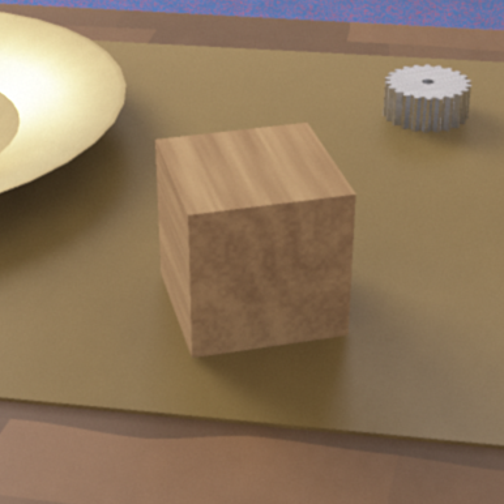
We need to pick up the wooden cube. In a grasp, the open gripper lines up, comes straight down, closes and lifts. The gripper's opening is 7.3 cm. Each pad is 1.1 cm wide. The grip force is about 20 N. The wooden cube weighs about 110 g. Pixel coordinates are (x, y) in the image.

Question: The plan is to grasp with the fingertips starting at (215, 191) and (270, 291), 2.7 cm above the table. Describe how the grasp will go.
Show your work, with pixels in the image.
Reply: Way in: clear.
The fingers overlap it by 3.0 cm from their tips.
Width at the pads: 5.6 cm
Once gripped, the pads press on it head-on.
Weight: about 110 g
Center of mass: (251, 236), 0.3 cm horizontally from the middle of where it's gripped
The pads can hold that.
Answer: It's held firmly, and lifts cleanly.
